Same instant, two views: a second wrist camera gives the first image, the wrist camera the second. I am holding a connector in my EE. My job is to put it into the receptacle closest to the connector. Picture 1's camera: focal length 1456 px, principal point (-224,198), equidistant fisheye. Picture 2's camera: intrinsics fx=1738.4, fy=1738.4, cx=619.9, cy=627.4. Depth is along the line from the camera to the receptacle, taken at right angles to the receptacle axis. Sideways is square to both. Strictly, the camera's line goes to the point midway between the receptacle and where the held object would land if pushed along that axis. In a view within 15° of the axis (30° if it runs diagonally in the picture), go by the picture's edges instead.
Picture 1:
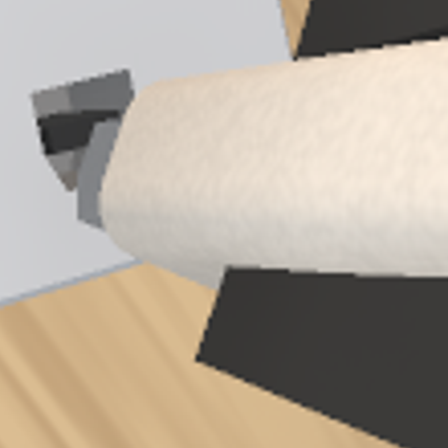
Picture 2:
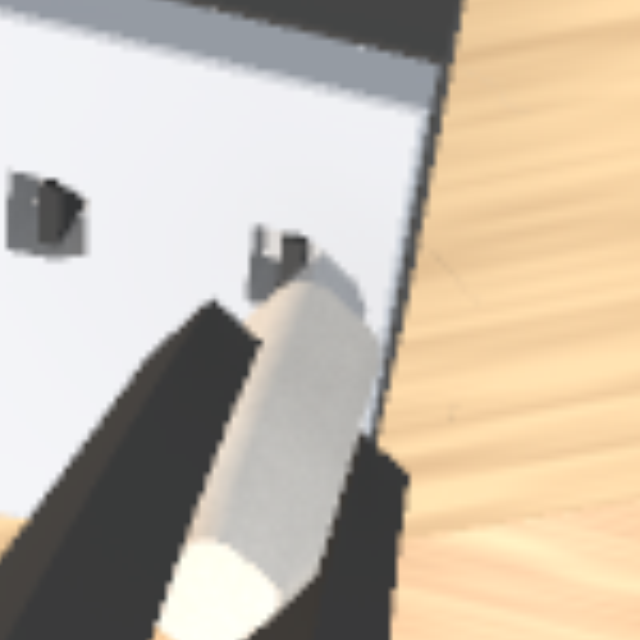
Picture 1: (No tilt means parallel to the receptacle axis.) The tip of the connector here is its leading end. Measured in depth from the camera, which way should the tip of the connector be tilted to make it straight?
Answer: Toward the camera
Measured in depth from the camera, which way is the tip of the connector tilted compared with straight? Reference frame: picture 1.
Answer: Away from the camera
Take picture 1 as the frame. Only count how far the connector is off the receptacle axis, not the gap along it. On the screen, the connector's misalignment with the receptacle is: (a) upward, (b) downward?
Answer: (b) downward
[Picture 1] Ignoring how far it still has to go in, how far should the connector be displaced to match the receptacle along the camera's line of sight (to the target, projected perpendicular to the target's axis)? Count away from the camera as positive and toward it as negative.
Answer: -0.9 mm
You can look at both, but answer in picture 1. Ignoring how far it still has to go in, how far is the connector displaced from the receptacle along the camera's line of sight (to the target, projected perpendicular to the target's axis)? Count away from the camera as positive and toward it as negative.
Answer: +0.9 mm
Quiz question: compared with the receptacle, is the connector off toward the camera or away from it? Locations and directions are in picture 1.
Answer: Away from it
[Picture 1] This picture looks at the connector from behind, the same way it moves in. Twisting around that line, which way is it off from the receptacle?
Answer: Clockwise.
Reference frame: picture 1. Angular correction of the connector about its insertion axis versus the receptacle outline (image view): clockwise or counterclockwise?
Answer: counterclockwise
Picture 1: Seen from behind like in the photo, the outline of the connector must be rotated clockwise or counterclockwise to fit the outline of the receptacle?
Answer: counterclockwise
